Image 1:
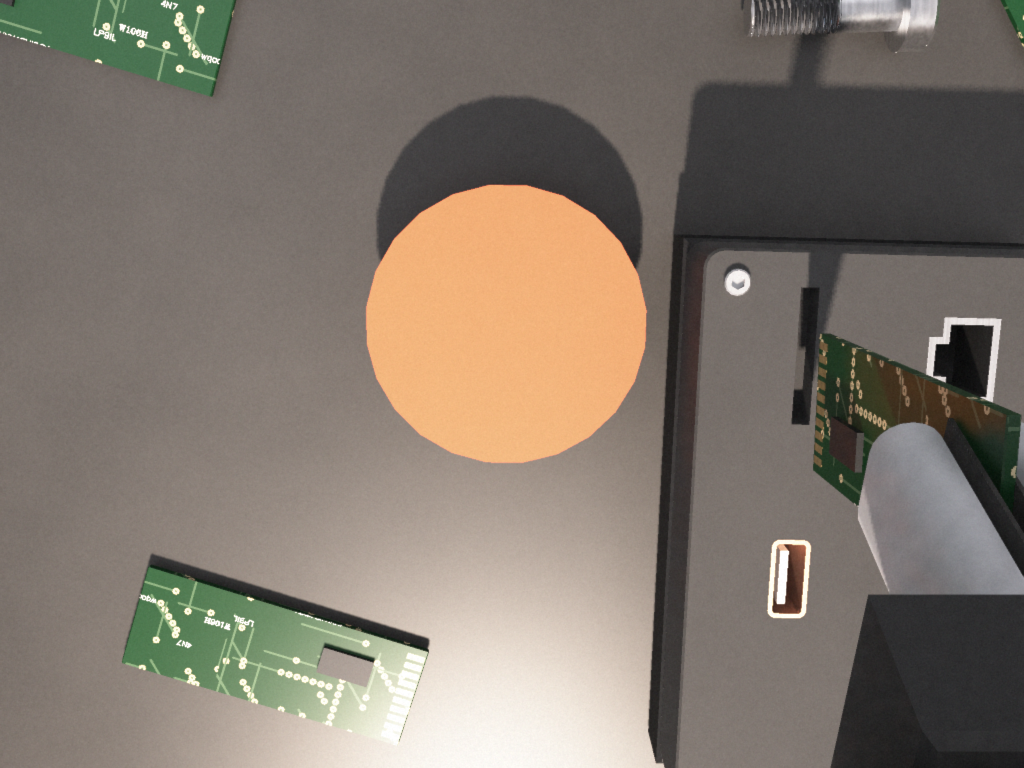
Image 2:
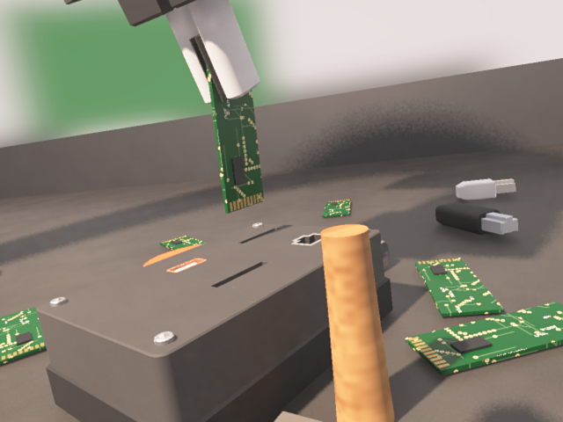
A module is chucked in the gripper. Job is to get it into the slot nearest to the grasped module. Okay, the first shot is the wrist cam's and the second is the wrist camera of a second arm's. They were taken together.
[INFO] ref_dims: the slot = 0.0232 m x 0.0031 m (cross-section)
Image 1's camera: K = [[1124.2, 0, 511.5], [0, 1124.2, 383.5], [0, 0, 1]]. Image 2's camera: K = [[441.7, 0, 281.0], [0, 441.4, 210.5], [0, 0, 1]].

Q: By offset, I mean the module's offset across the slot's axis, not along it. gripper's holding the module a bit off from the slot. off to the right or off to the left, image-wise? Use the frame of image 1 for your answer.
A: to the left
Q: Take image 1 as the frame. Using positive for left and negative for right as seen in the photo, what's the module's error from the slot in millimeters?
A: +0.8 mm
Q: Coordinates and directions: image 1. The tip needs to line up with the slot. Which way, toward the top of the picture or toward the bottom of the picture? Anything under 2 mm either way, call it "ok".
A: up
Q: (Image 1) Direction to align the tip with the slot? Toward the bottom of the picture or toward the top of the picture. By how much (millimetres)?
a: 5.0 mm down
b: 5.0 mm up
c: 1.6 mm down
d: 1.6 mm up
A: b
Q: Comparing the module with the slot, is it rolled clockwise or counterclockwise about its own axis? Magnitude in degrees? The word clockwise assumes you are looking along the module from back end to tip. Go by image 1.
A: 1° counterclockwise
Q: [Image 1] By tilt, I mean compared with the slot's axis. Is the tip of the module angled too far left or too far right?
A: Too far left
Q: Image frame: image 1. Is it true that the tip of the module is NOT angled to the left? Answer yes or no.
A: no
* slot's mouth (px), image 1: [805, 356]
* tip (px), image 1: [821, 402]
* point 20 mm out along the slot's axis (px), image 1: [839, 377]
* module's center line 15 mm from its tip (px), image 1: [855, 423]
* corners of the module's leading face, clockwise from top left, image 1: [819, 333], [829, 333], [822, 469], [812, 469]
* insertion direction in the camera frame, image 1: [0.00, -0.18, 0.98]
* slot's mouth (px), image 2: [259, 235]
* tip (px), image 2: [245, 207]
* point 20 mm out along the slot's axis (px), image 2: [252, 188]
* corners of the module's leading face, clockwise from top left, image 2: [225, 213], [261, 201], [264, 201], [228, 213]
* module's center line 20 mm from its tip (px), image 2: [239, 158]
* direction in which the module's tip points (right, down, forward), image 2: [0.10, 0.97, 0.23]
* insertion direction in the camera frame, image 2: [0.14, 0.97, 0.19]
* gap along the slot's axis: 13.4 mm
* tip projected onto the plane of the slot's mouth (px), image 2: [250, 238]
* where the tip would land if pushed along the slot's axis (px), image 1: [799, 386]
